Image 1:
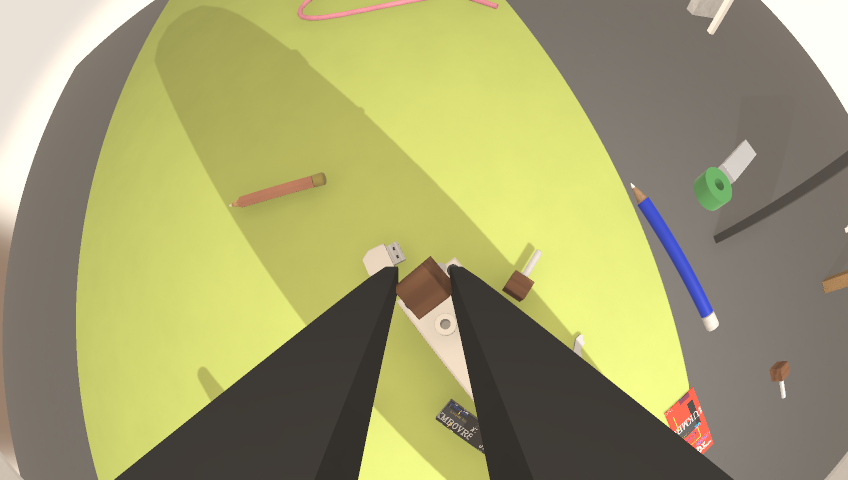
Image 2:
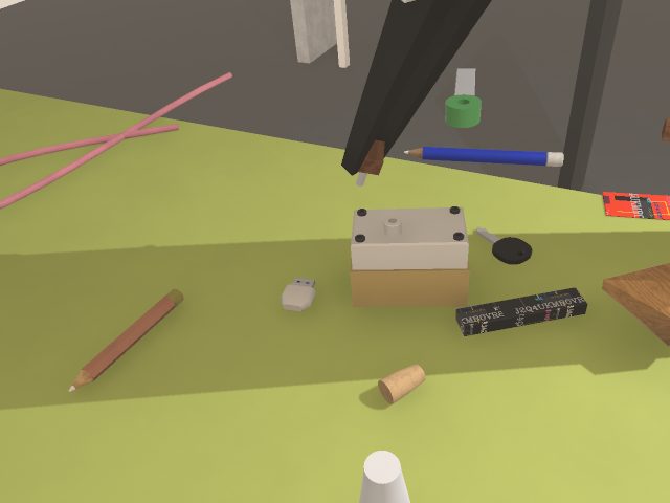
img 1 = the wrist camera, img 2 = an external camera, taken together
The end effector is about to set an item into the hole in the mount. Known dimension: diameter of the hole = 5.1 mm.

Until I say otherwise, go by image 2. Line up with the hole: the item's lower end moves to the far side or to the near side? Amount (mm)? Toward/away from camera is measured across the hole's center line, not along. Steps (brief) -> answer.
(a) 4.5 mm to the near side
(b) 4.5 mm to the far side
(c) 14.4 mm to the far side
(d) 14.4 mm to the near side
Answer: Tip at (359, 183), hole at (392, 220)
Gap along the axis ≈ 18.2 mm
Pushed straight in, it lands at (361, 208)
Its miss has a component of 13.5 px to the far side
Scale that way ≈ 0.94 px/mm
Offset = 13.5 / 0.94 = 14.4 mm
Final answer: d
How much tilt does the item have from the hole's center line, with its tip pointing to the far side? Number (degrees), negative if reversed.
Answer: 26
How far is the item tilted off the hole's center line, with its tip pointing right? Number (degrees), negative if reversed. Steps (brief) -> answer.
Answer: Tip at (359, 183)
30 mm back along its center line: (369, 154)
If it were straight, that would be at (356, 138)
The difference has a component of 12.6 px right
At about 1.79 px/mm, that's 12.6 / 1.79 = 7.0 mm
Its top leans asin(7.0 / 30) = 13° that way, so its tip points left
Final answer: -13
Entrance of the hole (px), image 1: (445, 324)
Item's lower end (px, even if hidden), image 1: (441, 267)
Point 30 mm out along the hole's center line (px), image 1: (442, 319)
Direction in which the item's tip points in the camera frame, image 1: [0.26, -0.17, 0.95]
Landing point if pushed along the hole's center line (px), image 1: (442, 276)
